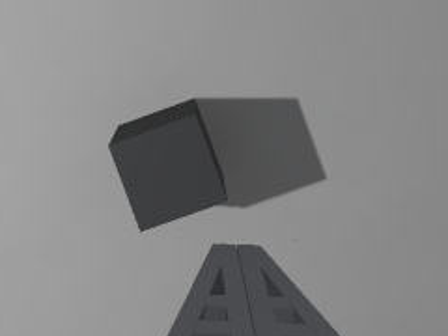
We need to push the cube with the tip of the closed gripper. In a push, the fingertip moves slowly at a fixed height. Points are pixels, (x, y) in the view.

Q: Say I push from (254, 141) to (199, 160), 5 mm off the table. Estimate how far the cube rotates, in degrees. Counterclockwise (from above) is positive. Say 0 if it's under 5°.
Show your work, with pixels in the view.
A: In the view, it goes mostly left.
The center of mass is at (169, 160). Projected to the push's height, it's at (170, 152).
The push's line passes below the center of mass.
Pushing left, below the center of mass, turns it clockwise.
Answer: -22
